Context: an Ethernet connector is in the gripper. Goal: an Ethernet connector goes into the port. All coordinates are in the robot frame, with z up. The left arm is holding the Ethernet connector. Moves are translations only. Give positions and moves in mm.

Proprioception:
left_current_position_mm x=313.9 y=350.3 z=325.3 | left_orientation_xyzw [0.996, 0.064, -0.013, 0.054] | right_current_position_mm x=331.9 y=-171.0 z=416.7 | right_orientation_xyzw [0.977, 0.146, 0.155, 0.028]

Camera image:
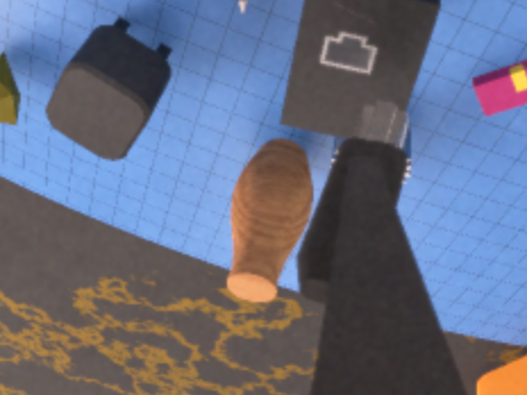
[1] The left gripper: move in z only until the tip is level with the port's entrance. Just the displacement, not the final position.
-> x=0.0 y=0.0 z=-11.4

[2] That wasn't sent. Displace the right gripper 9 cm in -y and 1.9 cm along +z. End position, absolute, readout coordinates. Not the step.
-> x=331.9 y=-261.0 z=435.7
